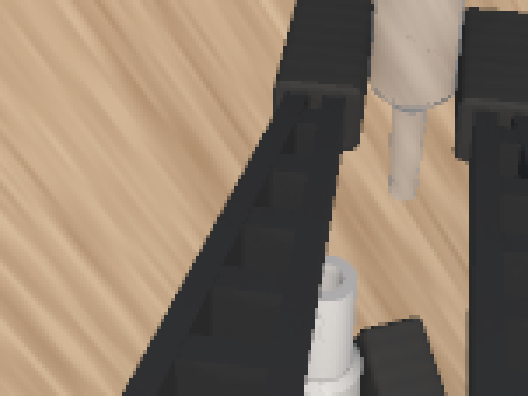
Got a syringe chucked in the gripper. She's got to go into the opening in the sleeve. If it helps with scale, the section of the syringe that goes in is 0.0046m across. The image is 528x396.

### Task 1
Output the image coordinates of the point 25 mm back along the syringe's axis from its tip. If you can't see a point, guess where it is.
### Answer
(416, 24)
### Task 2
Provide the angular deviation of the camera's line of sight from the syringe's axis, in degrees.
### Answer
52°
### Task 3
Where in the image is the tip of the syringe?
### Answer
(402, 191)
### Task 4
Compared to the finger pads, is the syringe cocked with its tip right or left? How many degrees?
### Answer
0°
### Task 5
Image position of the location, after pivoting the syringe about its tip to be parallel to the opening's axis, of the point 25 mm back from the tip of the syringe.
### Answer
(416, 29)
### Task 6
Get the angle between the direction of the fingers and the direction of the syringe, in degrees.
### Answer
94°
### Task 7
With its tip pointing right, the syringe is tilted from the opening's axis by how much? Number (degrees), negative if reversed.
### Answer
0
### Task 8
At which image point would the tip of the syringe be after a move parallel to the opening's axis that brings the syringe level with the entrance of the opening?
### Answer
(393, 290)
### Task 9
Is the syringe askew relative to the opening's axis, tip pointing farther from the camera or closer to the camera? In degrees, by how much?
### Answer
Closer, 3°
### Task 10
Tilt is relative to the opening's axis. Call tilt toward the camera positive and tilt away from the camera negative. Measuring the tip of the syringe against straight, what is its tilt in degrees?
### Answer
+3°
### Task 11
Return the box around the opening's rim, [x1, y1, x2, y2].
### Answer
[308, 264, 343, 291]
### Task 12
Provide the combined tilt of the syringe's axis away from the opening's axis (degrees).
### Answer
3°
